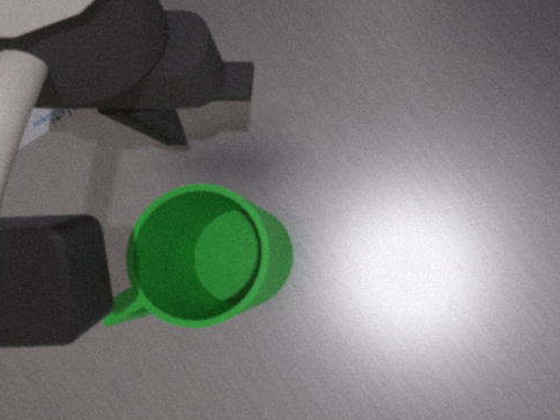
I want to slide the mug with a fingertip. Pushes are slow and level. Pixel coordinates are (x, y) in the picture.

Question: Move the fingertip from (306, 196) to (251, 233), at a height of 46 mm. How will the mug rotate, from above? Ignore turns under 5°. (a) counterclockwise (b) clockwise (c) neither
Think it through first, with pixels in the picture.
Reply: In the picture, it goes mostly left.
The center of mass is at (217, 260). Projected to the push's height, it's at (212, 260).
The push's line passes through the center of mass.
Pushing left, through the center of mass, slides it with almost no turn.
Answer: c
